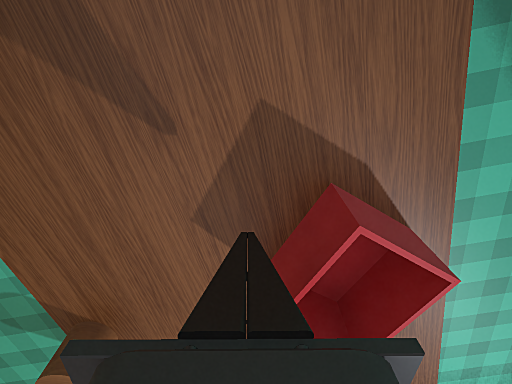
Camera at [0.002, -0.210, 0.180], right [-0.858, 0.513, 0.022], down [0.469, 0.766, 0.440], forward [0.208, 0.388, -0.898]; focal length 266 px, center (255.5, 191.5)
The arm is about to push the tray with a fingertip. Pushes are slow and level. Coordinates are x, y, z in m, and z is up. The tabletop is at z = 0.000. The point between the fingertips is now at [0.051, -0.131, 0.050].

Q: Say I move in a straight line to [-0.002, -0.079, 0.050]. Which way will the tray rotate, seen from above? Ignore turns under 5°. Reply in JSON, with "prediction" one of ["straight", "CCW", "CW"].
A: {"prediction": "CW"}

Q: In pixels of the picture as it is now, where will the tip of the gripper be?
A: [363, 258]

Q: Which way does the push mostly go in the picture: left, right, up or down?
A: right

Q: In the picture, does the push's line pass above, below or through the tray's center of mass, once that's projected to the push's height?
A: Above it

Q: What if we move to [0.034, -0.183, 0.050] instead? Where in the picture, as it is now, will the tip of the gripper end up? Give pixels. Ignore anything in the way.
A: [223, 149]

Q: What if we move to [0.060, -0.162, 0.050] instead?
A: [204, 204]

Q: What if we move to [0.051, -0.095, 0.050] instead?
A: [276, 275]

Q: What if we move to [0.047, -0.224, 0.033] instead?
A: [159, 85]

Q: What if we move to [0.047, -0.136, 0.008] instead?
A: [248, 195]

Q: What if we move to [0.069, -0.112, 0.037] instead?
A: [240, 256]

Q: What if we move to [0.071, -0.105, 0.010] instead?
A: [244, 241]

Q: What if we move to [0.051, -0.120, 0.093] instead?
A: [260, 307]
